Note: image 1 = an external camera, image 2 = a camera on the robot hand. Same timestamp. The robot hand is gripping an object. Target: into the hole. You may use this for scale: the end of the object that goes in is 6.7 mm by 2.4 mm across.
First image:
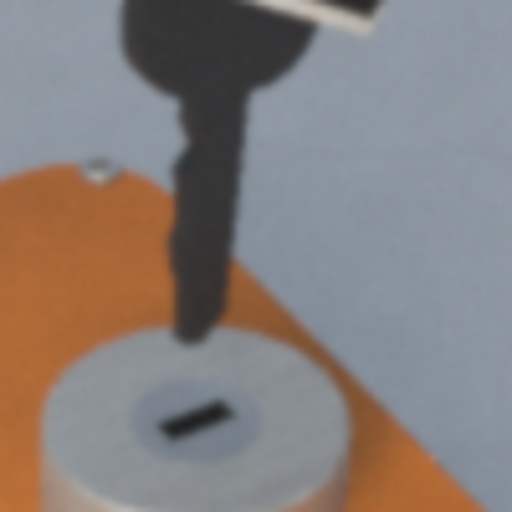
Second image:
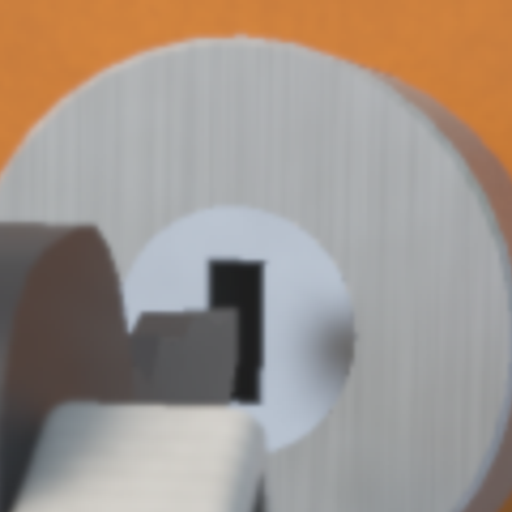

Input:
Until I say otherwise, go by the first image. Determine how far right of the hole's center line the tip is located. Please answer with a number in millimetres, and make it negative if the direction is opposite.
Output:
-1.2

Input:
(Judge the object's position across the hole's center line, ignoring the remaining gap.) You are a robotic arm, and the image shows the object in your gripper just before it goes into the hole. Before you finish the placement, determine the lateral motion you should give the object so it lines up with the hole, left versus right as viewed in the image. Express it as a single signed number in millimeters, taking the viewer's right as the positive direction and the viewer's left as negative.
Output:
+1.2 mm

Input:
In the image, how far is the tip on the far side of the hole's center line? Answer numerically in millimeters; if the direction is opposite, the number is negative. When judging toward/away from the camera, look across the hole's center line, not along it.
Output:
+1.5

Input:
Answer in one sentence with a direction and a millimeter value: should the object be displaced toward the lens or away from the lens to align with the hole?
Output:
It should be displaced 1.5 mm toward the lens.

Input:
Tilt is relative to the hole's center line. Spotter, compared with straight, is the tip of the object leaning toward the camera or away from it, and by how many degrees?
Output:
Toward the camera, 14°

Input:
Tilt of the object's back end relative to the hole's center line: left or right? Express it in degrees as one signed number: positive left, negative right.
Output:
-4

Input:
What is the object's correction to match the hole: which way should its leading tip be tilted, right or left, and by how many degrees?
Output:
Right, 4 degrees

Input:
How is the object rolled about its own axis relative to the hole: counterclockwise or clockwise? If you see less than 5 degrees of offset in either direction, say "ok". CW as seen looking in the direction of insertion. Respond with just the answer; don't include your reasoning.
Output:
ok

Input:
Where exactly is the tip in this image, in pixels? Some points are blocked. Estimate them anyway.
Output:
(187, 340)

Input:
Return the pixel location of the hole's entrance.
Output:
(196, 420)

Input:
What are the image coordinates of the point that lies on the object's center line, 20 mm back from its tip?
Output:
(208, 148)

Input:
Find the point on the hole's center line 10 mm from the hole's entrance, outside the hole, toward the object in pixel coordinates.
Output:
(199, 339)

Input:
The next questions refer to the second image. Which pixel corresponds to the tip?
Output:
(212, 330)

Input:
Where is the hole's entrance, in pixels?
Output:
(235, 331)

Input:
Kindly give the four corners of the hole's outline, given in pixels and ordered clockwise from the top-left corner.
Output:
(207, 257), (265, 260), (263, 405), (205, 402)

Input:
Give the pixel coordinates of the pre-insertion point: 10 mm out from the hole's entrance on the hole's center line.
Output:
(163, 330)

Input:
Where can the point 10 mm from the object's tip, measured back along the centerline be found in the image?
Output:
(171, 372)

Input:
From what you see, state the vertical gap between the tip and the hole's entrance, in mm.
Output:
8.6

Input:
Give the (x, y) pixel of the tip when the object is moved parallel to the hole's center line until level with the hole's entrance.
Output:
(271, 331)

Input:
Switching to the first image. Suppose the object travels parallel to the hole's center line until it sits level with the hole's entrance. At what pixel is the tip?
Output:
(185, 410)
